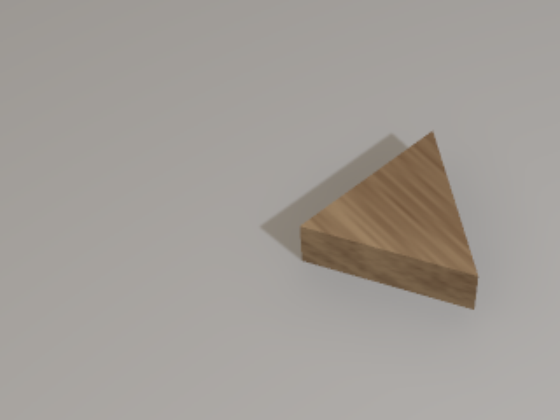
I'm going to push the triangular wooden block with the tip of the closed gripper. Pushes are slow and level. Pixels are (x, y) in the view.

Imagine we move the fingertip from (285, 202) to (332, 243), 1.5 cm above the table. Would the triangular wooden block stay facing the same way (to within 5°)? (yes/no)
no
